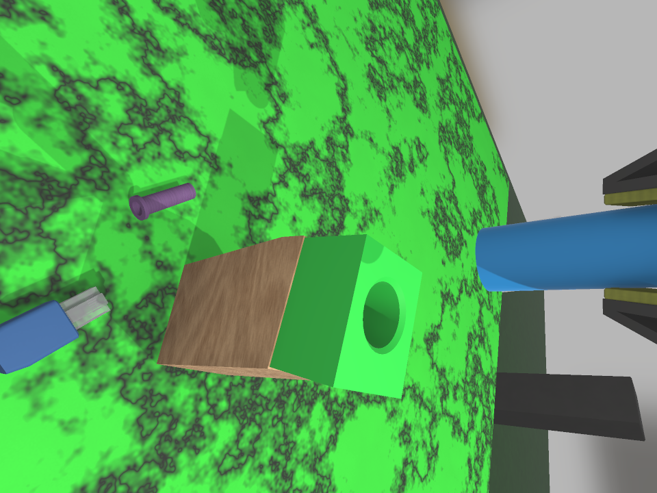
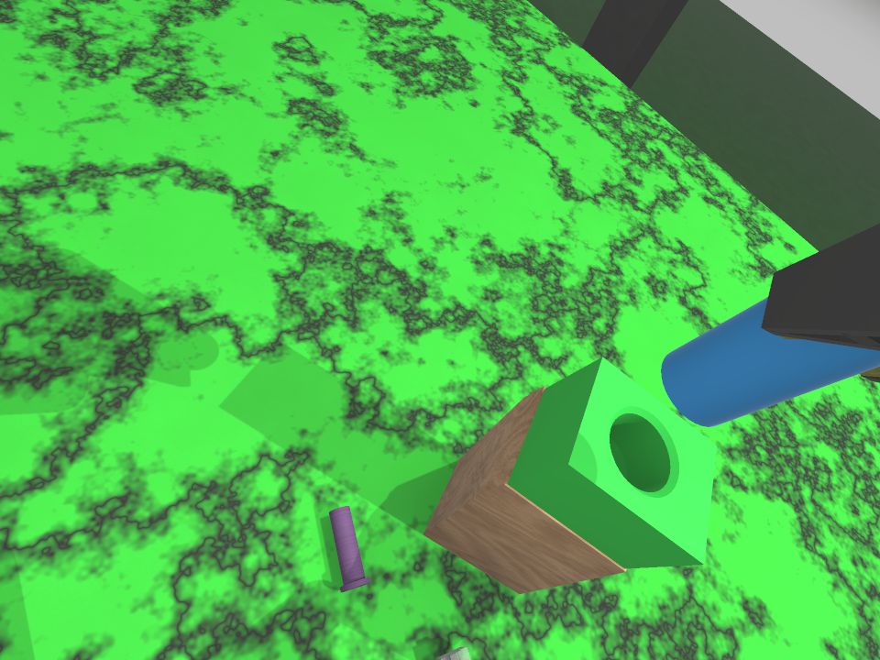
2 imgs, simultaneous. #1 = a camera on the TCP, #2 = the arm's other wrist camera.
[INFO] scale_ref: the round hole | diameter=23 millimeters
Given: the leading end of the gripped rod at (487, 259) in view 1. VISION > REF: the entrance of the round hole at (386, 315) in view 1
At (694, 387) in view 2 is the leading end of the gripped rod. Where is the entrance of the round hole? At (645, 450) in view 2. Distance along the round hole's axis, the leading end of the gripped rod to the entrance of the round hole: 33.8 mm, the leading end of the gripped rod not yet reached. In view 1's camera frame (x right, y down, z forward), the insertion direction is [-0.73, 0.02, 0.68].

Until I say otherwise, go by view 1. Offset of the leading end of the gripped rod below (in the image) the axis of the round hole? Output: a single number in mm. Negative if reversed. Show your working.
Leading end at (487, 259), round hole at (386, 315)
Gap along the axis ≈ 33.8 mm
Pushed straight in, it lands at (388, 259)
Its miss has a component of 55.6 px up in the image
Scale that way ≈ 2.9 px/mm
Offset = 55.6 / 2.9 = 19.2 mm
Final answer: -19.2
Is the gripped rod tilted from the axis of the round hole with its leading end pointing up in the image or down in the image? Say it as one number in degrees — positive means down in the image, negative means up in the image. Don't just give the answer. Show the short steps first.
Leading end at (487, 259)
30 mm back along its center line: (620, 248)
If it were straight, that would be at (621, 259)
The difference has a component of 10.9 px up in the image
At about 4.31 px/mm, that's 10.9 / 4.31 = 2.5 mm
Its tail end leans asin(2.5 / 30) = 5° that way, so its leading end points down in the image
Final answer: 5
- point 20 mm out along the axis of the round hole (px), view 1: (440, 321)
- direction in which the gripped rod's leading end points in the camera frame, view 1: [-0.73, 0.11, 0.67]
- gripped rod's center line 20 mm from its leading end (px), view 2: (777, 349)
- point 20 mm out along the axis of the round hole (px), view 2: (704, 431)
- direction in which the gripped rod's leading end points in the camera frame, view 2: [-0.35, 0.46, 0.82]
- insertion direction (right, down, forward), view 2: [-0.43, 0.43, 0.79]
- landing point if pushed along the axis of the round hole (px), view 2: (591, 427)
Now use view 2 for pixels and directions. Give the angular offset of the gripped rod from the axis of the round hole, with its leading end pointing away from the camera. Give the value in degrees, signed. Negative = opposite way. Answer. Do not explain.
4
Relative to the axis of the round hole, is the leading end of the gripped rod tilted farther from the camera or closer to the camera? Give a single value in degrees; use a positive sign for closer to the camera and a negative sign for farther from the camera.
-4
